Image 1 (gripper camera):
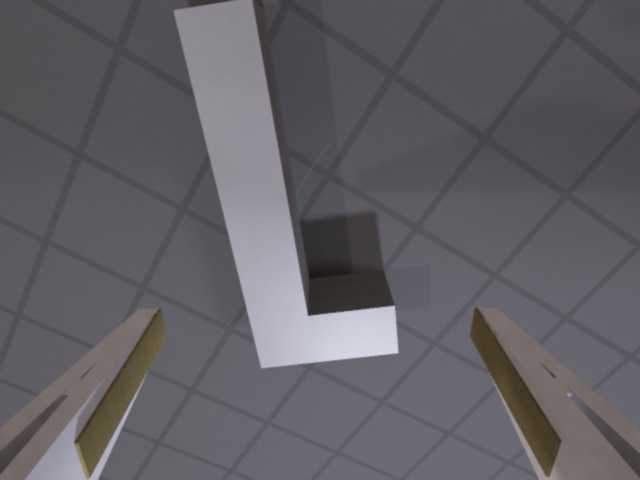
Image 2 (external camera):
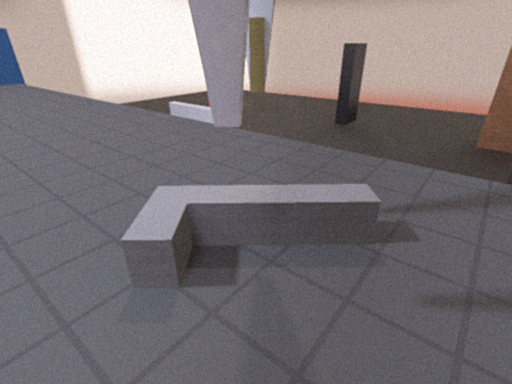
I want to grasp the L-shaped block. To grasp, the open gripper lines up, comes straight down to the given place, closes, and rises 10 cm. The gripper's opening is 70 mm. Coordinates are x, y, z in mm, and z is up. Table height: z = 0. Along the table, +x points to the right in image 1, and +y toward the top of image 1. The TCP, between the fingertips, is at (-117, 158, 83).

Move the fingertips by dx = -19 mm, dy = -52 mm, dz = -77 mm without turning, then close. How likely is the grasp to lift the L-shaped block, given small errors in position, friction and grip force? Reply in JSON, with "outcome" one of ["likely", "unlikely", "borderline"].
{"outcome": "unlikely"}

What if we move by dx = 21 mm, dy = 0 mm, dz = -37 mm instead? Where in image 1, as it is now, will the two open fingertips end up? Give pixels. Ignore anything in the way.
(272, 252) and (498, 251)

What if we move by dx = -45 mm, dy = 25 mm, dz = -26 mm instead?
(8, 185) and (278, 185)
